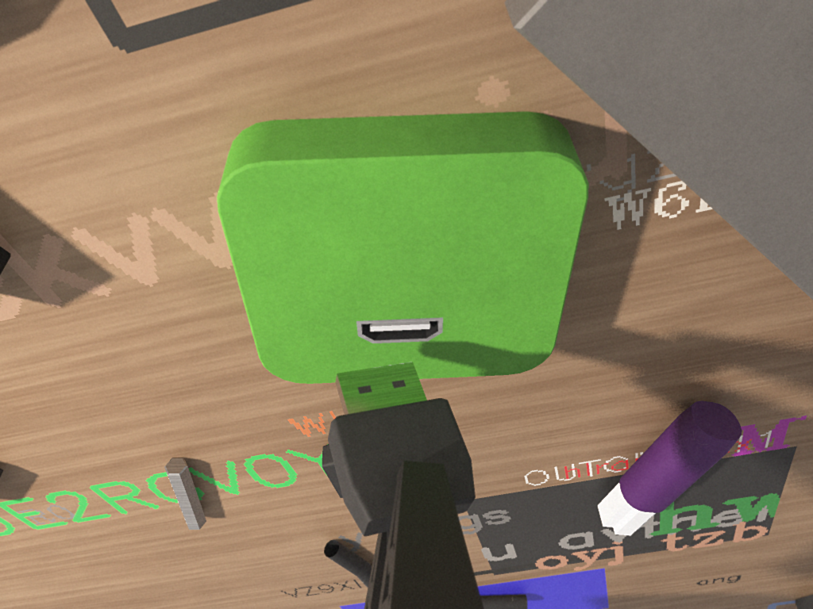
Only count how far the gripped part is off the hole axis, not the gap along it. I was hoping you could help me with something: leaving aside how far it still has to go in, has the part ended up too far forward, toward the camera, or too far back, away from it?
back
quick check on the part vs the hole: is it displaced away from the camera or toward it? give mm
away from the camera, 0.8 mm
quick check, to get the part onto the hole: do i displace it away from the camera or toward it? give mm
toward the camera, 0.8 mm
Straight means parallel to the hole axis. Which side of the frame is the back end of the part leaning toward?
Right
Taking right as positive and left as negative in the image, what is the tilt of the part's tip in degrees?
-15°
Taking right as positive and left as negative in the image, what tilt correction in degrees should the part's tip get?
15°
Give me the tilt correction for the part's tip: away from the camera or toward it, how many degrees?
Away from the camera, 7°
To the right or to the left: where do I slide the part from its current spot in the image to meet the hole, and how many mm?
To the right, 5.1 mm
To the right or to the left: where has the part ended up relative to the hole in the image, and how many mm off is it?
To the left, 5.1 mm
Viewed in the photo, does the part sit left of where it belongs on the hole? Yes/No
Yes
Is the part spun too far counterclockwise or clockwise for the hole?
Clockwise
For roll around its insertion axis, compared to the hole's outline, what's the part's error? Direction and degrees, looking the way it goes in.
Clockwise 11°
